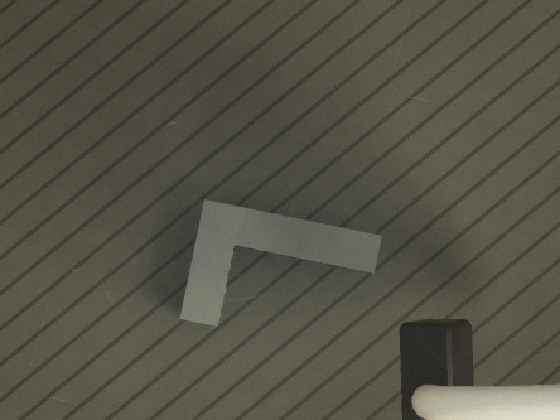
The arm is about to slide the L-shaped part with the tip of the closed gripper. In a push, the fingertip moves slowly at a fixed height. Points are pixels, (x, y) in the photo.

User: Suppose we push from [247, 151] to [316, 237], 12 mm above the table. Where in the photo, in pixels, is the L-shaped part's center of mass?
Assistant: [263, 251]

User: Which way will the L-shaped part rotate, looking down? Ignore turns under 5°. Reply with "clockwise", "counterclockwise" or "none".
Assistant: clockwise
